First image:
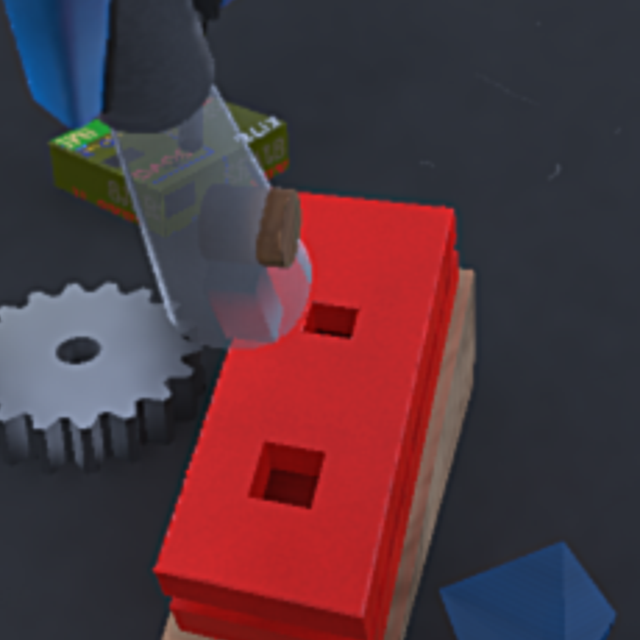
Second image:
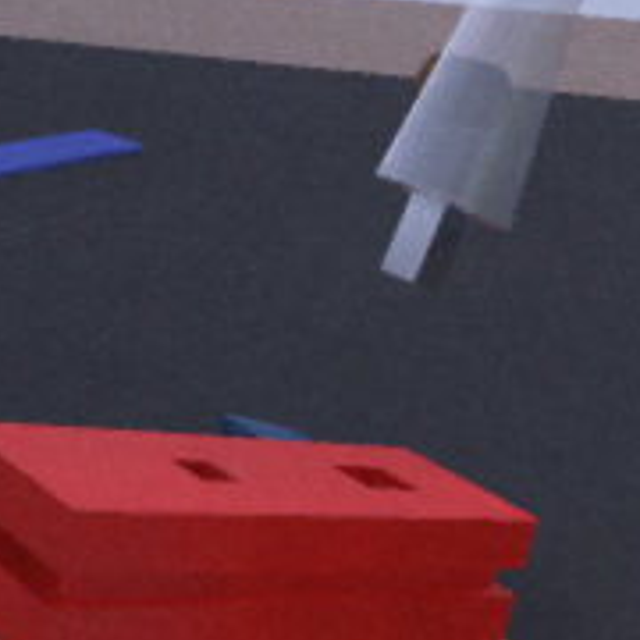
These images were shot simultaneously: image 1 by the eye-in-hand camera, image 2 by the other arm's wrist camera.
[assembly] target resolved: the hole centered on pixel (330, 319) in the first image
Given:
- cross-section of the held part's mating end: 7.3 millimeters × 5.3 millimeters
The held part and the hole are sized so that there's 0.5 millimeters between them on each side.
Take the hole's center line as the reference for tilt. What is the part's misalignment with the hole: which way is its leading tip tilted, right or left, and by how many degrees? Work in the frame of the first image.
Right, 4 degrees
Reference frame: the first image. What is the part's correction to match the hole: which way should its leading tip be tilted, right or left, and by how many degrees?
Left, 4 degrees
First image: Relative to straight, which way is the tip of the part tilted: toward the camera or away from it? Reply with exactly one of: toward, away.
away
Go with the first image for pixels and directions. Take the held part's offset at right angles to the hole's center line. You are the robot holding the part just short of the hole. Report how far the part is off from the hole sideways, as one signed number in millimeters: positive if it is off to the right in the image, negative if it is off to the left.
-11.5 mm
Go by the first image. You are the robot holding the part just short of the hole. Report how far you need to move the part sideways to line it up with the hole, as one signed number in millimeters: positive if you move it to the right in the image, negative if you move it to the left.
+11.5 mm
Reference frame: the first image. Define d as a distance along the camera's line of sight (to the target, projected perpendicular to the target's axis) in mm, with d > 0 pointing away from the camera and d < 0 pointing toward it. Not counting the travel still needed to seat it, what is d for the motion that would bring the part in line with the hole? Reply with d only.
21.2
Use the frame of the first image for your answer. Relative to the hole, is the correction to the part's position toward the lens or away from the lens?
Away from the lens
